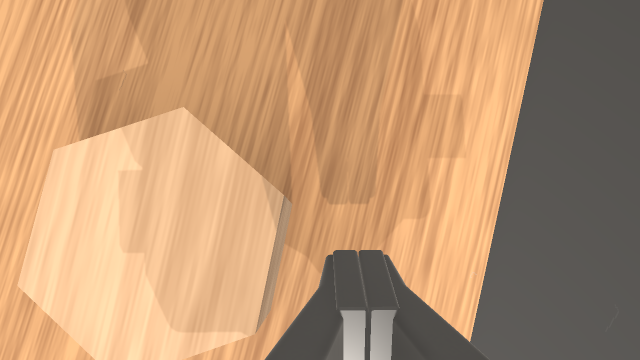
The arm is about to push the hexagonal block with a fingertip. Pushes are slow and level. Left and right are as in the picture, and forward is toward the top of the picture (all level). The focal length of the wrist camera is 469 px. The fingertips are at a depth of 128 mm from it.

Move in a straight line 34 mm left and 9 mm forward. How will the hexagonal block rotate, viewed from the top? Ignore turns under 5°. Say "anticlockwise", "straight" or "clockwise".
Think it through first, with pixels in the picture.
The push goes from (356, 292) to (233, 258).
In the picture, it goes mostly left.
The center of mass is at (174, 239). Projected to the push's height, it's at (169, 239).
The push's line passes through the center of mass.
Pushing left, through the center of mass, slides it with almost no turn.
Answer: straight
